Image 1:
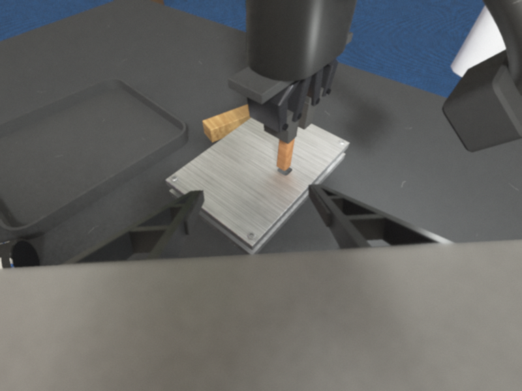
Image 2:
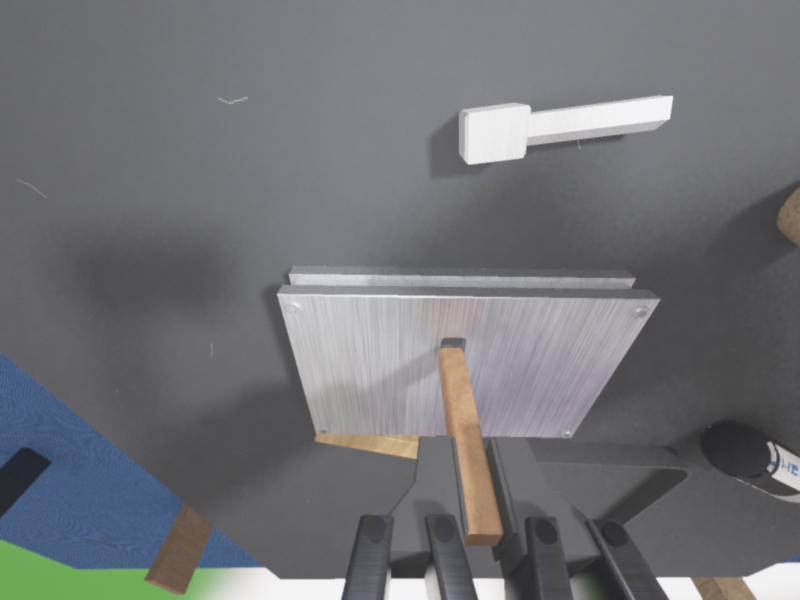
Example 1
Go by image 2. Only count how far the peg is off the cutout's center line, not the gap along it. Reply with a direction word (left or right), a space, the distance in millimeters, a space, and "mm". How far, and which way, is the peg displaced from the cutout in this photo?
left 1.9 mm
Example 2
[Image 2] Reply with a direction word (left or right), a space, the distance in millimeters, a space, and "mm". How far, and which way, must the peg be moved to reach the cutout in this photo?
right 1.9 mm
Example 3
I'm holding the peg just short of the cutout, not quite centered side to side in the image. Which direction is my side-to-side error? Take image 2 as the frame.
Leftward.
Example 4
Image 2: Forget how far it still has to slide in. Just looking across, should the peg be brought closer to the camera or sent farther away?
closer
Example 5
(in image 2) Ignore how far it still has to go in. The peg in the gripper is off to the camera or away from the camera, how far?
Away from the camera, 2.3 mm.
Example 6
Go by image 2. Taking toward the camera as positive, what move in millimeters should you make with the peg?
2.3 mm
